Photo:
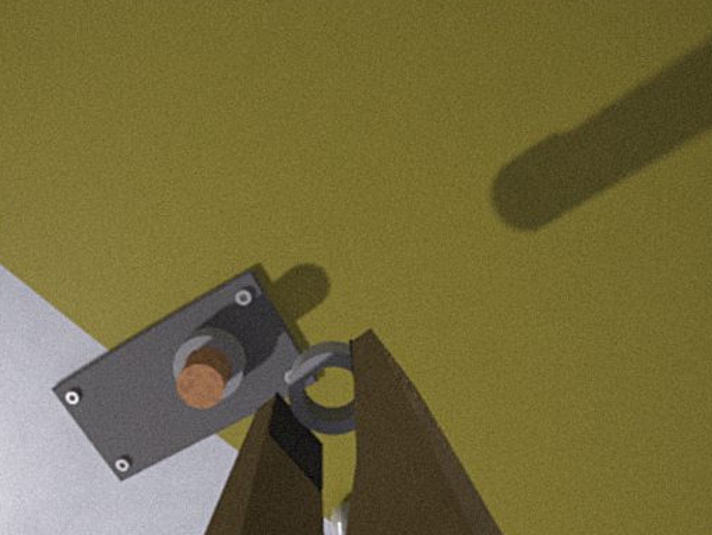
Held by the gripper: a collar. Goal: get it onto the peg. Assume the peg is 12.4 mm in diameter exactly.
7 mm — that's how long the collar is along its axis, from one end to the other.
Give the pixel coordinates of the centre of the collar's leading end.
[332, 381]

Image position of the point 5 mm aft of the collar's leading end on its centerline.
[333, 390]

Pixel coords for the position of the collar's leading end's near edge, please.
[343, 341]

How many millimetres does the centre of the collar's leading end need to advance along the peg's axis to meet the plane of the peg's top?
17.3 mm

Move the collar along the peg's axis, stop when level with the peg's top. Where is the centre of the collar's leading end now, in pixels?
[331, 353]

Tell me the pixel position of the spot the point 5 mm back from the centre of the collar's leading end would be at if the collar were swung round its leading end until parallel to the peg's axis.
[333, 390]

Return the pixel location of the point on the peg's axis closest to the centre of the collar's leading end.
[187, 416]

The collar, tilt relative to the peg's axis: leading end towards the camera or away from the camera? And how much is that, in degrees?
0 degrees

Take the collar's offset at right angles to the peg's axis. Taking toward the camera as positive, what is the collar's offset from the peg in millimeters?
16.3 mm

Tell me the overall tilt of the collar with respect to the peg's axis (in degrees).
0 degrees
